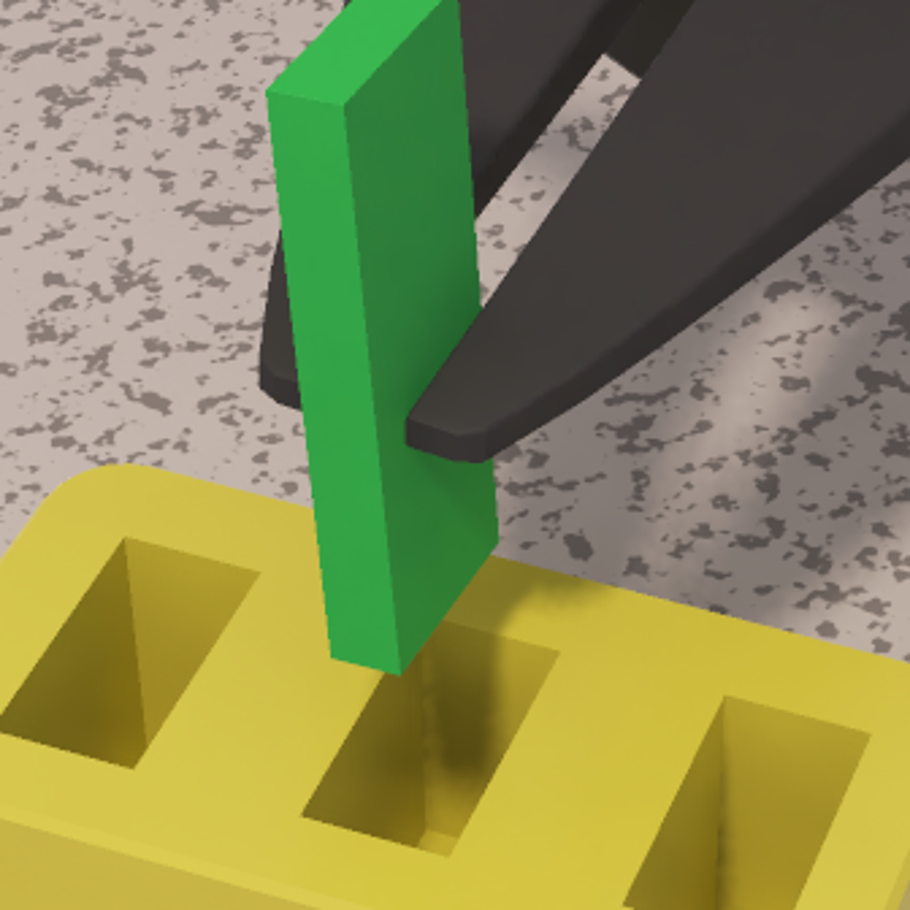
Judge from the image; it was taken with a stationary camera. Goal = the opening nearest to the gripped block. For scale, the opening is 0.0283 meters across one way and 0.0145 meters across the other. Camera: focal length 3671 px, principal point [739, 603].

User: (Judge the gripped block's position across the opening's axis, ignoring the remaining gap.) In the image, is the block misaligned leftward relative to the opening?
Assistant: Yes

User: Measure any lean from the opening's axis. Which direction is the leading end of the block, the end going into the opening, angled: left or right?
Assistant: right

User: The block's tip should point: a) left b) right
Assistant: a

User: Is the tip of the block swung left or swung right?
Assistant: It's swung right.

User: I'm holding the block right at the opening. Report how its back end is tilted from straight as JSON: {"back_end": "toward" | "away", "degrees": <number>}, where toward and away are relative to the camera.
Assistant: {"back_end": "away", "degrees": 5.1}

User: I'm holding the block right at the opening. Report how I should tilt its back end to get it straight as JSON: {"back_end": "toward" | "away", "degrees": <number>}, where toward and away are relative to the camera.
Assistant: {"back_end": "toward", "degrees": 5.1}

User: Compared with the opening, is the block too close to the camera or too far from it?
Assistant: Too far

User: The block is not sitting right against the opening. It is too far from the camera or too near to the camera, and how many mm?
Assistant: Too far from the camera, by 4 mm.

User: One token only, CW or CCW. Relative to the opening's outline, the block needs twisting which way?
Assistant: CCW

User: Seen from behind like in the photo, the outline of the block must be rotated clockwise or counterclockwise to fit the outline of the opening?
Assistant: counterclockwise
